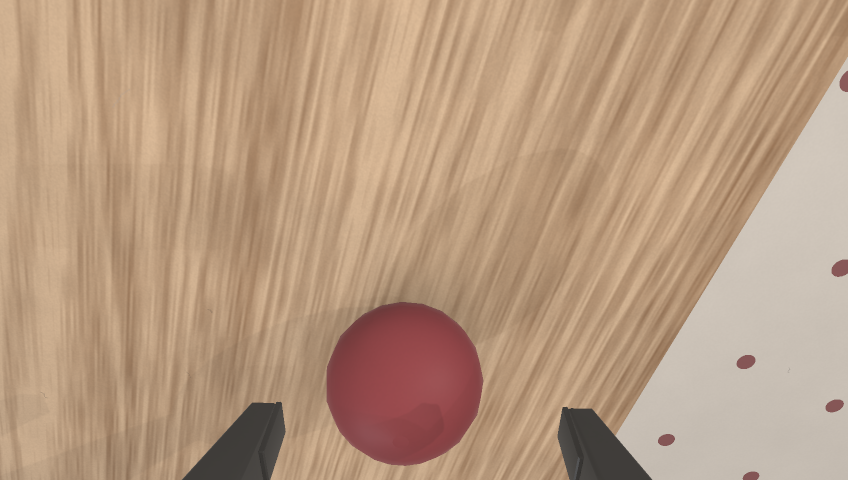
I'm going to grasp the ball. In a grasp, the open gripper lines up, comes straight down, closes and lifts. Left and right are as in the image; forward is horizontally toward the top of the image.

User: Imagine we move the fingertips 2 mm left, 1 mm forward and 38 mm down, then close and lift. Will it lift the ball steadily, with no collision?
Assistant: No

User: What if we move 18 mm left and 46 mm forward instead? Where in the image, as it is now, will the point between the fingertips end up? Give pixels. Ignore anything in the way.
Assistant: [327, 243]

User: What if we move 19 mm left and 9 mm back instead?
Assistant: [342, 447]
